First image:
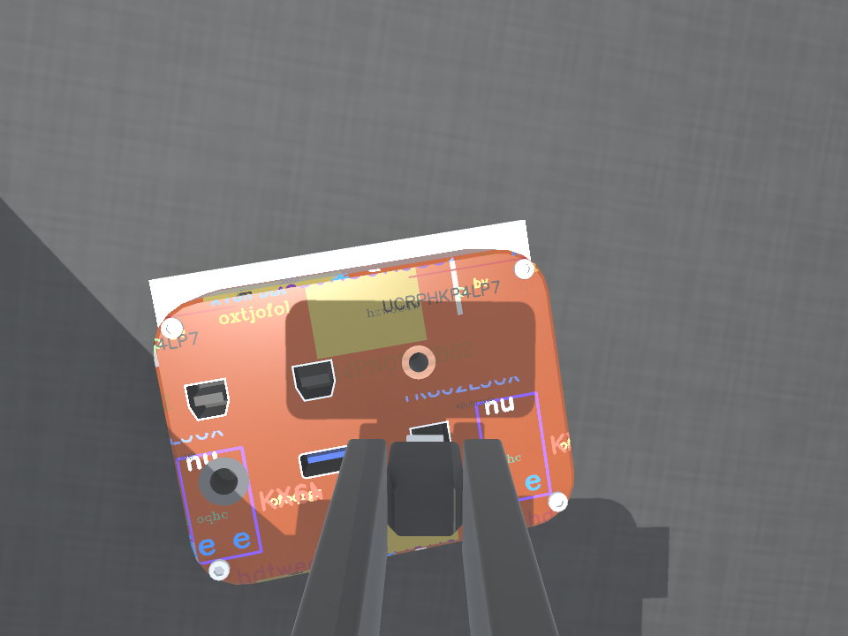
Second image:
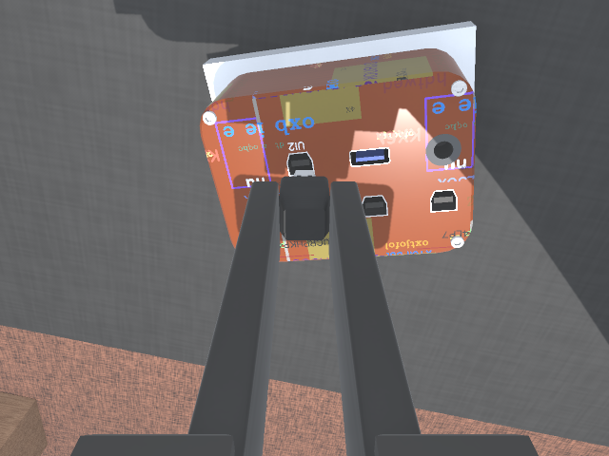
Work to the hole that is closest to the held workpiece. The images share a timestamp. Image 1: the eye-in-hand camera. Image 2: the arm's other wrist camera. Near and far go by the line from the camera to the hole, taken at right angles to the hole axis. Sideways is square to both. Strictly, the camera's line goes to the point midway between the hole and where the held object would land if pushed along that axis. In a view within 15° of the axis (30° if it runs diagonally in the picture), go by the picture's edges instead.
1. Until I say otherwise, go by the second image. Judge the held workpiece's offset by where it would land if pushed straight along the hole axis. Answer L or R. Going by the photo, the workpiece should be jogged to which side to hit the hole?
L
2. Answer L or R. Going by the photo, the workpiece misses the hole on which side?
R
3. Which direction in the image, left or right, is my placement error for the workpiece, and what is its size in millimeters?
Right, 3 mm
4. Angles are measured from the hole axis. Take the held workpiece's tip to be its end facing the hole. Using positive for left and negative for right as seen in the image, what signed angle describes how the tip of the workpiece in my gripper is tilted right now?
5.6°
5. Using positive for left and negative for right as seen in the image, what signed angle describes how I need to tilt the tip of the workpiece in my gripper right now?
-5.6°
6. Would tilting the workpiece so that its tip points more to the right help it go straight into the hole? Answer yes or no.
yes
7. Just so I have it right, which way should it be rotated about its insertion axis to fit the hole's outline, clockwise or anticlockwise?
Anticlockwise
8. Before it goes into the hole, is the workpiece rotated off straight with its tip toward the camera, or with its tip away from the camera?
It's rotated with its tip away from the camera.
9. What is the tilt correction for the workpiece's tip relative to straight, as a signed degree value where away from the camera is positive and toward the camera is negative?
-6.1°
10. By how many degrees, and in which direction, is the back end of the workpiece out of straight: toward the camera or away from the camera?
6.1°, toward the camera
